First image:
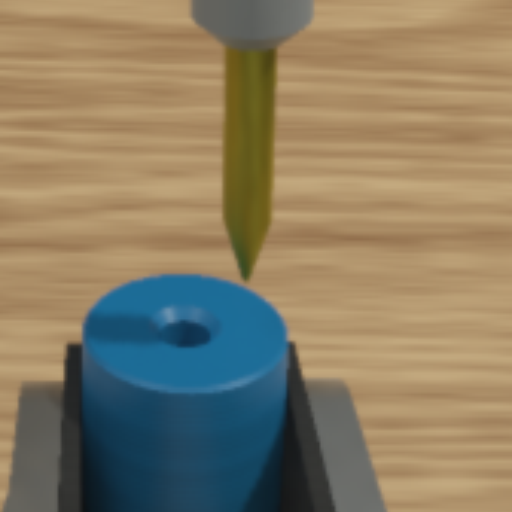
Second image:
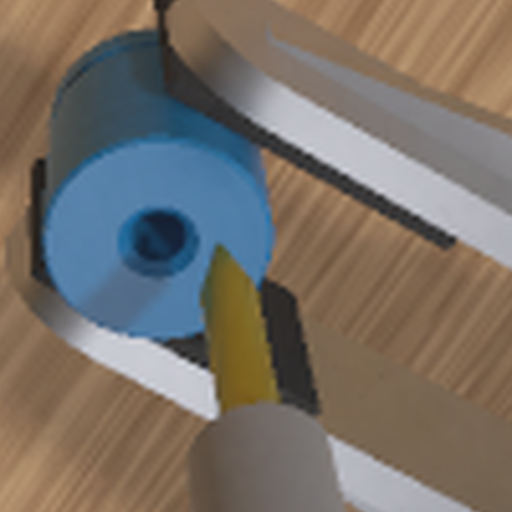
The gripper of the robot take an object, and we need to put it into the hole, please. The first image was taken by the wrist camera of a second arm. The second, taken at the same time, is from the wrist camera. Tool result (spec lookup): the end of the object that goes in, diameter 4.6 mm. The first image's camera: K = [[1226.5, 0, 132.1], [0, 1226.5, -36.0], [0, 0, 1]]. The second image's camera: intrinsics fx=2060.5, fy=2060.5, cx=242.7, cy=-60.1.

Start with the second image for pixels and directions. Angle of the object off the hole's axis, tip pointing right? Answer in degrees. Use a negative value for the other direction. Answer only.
-3
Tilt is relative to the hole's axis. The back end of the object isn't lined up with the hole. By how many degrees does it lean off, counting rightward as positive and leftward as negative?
+3°
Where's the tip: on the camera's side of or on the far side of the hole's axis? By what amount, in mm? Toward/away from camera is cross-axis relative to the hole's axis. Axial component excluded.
3 mm to the camera's side
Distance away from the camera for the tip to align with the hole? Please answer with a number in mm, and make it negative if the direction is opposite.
3
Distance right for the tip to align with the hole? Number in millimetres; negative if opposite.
-5
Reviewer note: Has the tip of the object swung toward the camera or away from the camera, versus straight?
The tip has swung 4° toward the camera.
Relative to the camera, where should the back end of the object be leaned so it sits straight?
Toward the camera
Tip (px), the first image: [246, 279]
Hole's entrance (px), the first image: [185, 326]
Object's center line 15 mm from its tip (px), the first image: [248, 137]
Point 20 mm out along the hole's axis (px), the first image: [189, 134]
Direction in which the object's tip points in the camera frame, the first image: [0.02, 0.93, 0.37]
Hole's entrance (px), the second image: [158, 242]
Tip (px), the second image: [219, 245]
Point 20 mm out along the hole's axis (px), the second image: [162, 373]
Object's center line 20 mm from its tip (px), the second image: [247, 399]
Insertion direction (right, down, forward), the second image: [-0.06, -0.36, 0.93]
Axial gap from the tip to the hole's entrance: 6 mm
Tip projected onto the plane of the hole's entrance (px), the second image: [215, 208]
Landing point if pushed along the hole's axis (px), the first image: [243, 339]
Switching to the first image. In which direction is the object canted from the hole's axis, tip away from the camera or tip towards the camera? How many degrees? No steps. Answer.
5° away
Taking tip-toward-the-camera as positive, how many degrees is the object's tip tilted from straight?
-5 degrees
